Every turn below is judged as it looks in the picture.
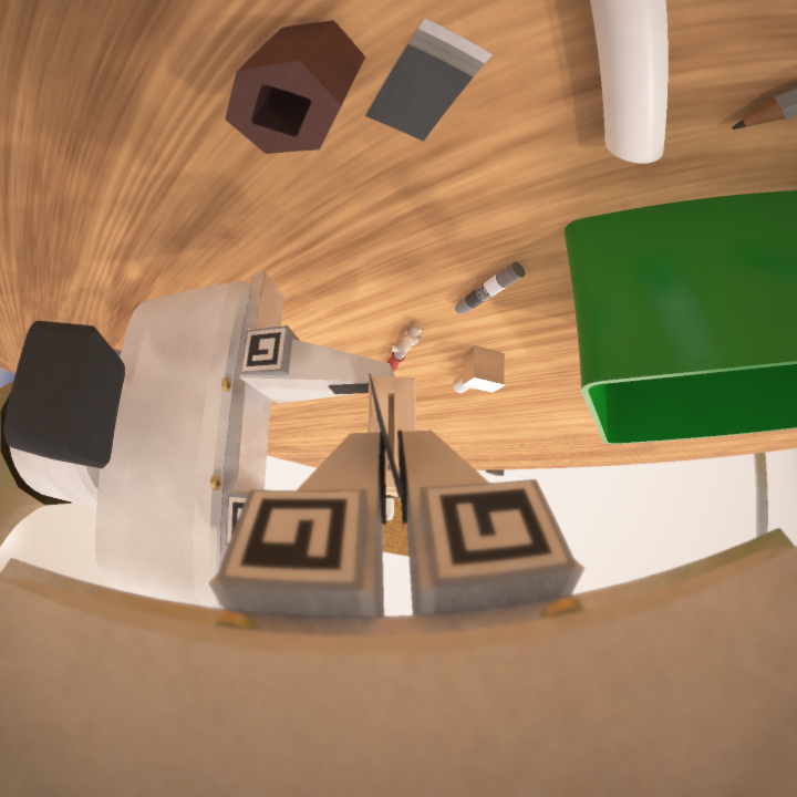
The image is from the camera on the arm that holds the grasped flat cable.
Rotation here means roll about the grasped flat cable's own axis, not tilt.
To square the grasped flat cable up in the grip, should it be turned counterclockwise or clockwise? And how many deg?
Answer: 13 degrees clockwise
